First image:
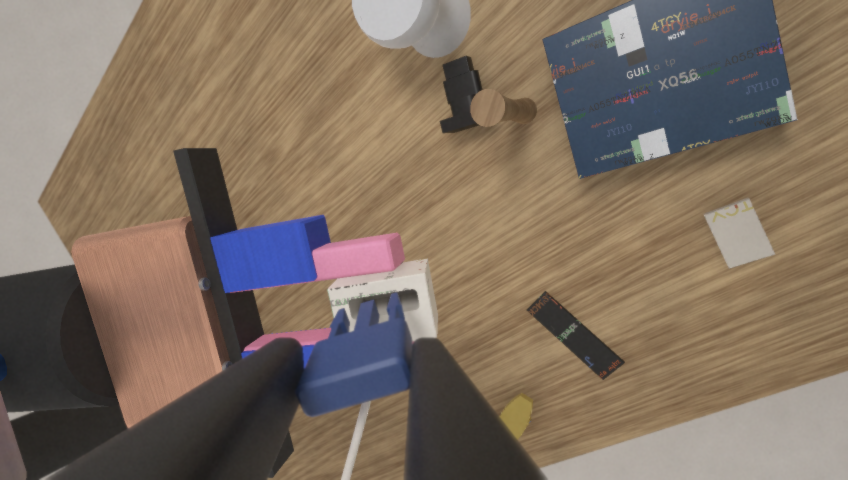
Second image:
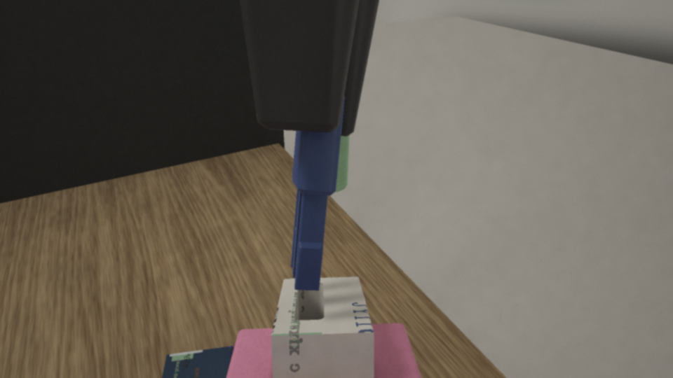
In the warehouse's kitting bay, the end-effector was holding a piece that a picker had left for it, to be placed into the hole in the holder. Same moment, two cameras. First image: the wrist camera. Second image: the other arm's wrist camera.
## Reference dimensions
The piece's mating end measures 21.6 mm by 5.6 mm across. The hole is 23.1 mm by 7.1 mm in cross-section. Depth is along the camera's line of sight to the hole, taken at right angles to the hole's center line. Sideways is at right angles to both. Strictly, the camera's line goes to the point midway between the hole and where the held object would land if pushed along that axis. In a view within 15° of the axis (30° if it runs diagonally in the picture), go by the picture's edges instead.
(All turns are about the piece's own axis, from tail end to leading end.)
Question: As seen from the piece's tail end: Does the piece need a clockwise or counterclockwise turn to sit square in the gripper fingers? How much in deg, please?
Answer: 17° clockwise
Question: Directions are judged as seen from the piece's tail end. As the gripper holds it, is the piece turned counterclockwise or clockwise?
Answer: Counterclockwise
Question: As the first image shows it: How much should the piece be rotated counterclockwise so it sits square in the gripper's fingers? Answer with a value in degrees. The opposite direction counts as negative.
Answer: -17
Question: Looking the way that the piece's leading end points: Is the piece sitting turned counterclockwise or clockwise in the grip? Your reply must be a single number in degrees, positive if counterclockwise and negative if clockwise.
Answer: +17
